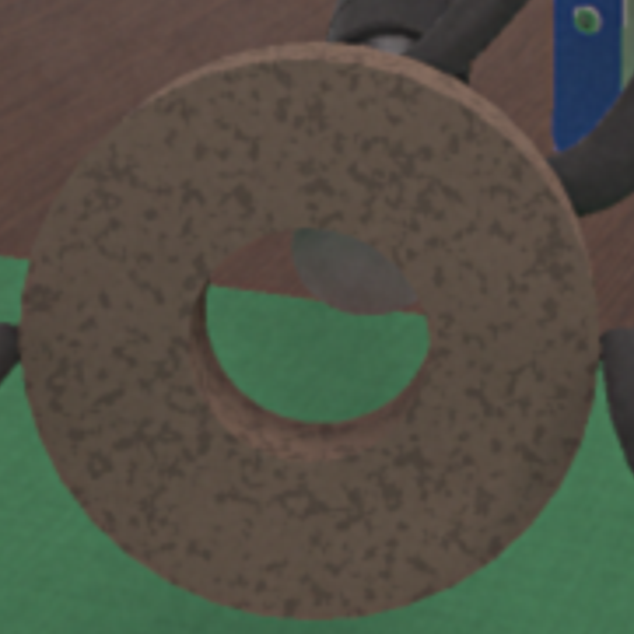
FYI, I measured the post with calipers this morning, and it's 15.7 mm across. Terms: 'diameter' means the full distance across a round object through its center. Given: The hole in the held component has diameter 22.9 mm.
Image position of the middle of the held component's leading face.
(319, 313)
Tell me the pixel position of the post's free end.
(366, 248)
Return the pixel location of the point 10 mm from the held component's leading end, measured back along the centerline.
(308, 344)
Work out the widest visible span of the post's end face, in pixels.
151
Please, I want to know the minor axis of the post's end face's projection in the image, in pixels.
135
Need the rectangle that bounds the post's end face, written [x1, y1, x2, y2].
[291, 180, 441, 315]
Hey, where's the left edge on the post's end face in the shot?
(292, 235)
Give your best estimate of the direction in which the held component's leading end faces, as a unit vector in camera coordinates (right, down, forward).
[0.02, -0.15, 0.99]
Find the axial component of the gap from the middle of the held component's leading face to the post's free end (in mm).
8.1
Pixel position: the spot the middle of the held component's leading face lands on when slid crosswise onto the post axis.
(360, 285)
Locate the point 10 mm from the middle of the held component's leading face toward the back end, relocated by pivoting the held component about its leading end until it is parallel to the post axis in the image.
(309, 363)
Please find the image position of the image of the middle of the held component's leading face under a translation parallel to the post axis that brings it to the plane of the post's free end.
(327, 275)
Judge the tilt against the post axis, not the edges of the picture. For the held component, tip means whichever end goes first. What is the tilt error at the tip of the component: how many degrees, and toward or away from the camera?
11° away from the camera
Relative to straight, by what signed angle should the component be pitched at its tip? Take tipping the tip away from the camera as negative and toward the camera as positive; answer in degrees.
+11°
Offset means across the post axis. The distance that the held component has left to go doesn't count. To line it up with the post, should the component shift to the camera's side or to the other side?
the camera's side
